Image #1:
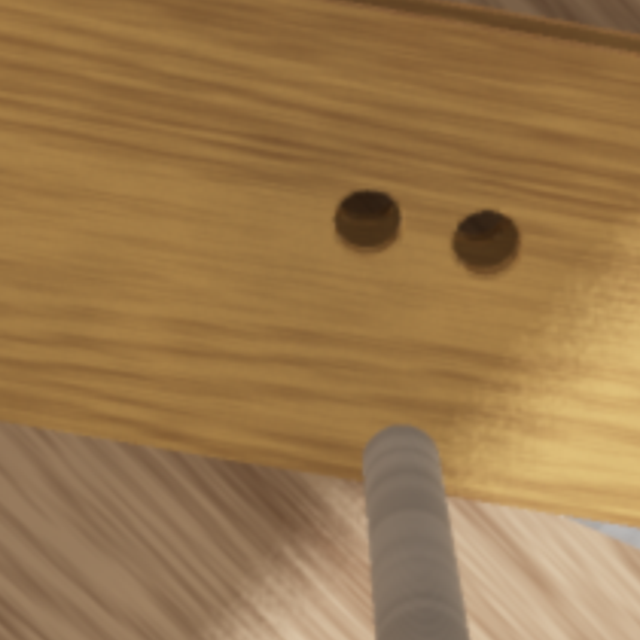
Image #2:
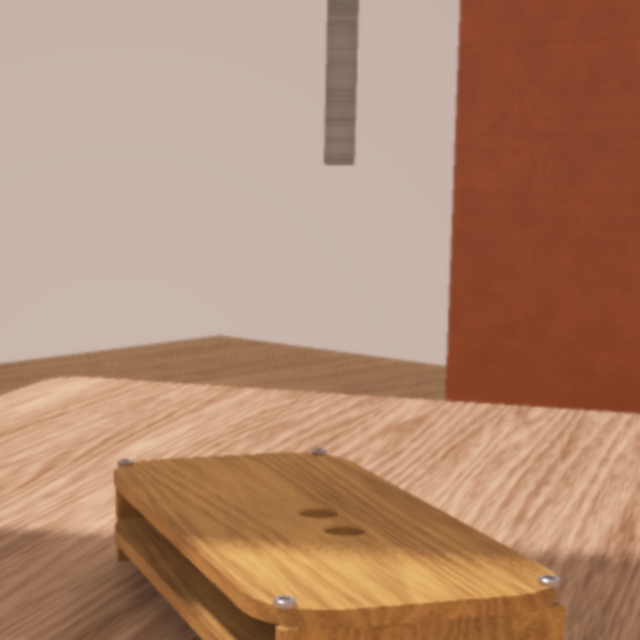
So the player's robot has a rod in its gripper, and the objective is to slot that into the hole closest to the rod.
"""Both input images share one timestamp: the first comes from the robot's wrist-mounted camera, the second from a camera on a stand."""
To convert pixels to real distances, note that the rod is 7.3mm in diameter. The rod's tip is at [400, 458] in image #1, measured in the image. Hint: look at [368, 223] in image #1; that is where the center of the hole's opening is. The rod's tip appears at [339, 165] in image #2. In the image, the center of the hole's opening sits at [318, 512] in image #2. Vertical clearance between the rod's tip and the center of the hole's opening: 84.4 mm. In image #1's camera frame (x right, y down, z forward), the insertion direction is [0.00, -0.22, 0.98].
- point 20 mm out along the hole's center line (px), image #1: [373, 270]
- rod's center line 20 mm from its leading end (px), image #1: [413, 561]
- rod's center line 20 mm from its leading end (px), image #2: [341, 78]
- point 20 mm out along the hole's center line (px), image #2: [320, 433]
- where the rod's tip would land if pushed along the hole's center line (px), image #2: [331, 511]
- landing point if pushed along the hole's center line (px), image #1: [369, 200]
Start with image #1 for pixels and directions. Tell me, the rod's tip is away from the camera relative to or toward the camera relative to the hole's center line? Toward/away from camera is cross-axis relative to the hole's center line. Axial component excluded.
toward
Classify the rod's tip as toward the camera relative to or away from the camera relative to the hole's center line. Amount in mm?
3.4 mm toward
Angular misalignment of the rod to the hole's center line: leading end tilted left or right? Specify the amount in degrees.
0°
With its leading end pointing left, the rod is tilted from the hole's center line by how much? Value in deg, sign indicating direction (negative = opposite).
0
